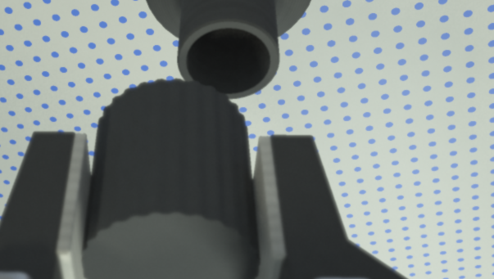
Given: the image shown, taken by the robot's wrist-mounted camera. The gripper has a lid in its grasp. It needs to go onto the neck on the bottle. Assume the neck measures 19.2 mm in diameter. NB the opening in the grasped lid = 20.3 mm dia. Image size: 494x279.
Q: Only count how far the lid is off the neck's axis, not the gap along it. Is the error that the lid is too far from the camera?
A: Yes

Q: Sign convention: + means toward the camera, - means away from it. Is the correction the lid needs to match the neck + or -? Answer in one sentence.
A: The correction is +.

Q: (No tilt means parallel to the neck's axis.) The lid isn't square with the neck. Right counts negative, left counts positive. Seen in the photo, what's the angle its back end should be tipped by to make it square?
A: 3°

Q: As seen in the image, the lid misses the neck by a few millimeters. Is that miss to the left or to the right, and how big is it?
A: To the left, 9.3 mm
